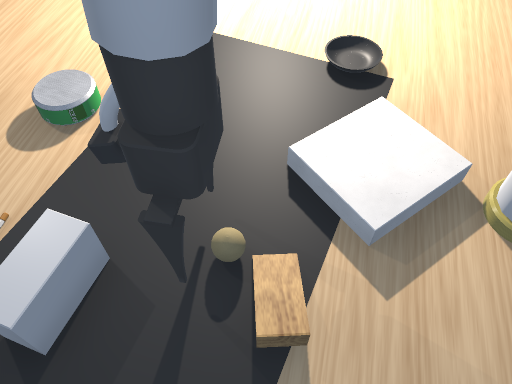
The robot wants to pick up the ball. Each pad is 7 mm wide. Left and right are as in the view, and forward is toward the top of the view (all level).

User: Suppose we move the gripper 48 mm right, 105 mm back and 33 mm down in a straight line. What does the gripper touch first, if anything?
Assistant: The ball
